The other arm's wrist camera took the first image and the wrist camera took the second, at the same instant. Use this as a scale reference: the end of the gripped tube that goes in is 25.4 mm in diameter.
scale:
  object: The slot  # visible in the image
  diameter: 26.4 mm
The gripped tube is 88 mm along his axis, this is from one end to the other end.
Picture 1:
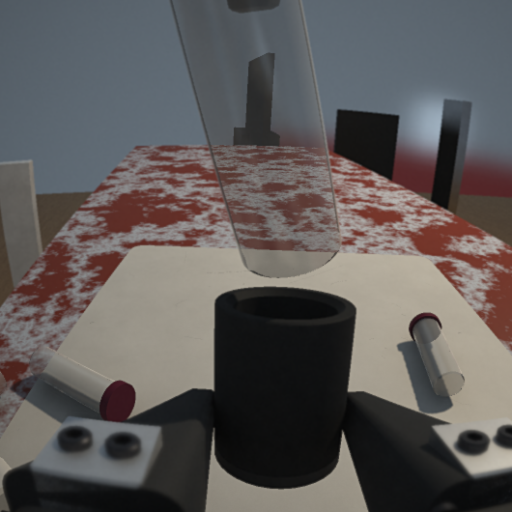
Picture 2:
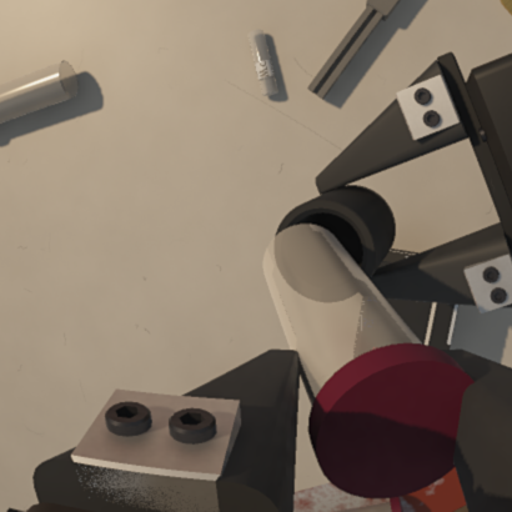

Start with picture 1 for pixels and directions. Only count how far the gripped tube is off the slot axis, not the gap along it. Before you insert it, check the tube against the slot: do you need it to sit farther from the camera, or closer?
Closer

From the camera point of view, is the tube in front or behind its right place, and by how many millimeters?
Behind, 2.7 mm

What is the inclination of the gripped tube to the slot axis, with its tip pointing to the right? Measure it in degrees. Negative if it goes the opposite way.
+14

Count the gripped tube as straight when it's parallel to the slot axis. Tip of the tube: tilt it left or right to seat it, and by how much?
Left by 14°

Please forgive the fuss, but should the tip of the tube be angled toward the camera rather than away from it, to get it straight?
Yes
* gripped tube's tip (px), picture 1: [291, 249]
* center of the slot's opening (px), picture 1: [285, 302]
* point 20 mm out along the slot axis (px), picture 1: [290, 221]
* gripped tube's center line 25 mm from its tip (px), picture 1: [270, 156]
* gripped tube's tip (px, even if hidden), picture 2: [303, 262]
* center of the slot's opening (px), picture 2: [323, 252]
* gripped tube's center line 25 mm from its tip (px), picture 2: [320, 294]
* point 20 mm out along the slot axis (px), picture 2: [304, 267]
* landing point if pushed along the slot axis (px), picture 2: [315, 252]
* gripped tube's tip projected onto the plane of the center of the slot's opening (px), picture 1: [288, 299]
